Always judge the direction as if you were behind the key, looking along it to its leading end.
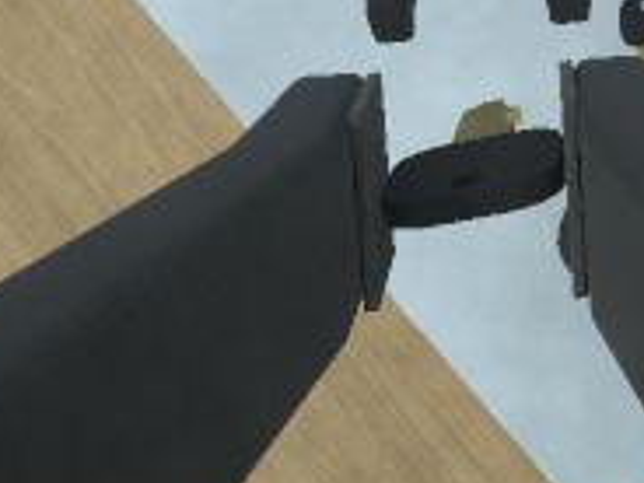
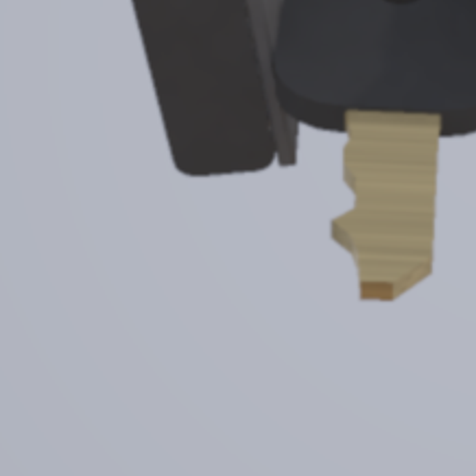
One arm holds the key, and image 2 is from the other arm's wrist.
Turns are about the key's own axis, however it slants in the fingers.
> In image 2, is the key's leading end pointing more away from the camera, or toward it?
Toward

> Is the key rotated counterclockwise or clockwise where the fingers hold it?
Counterclockwise
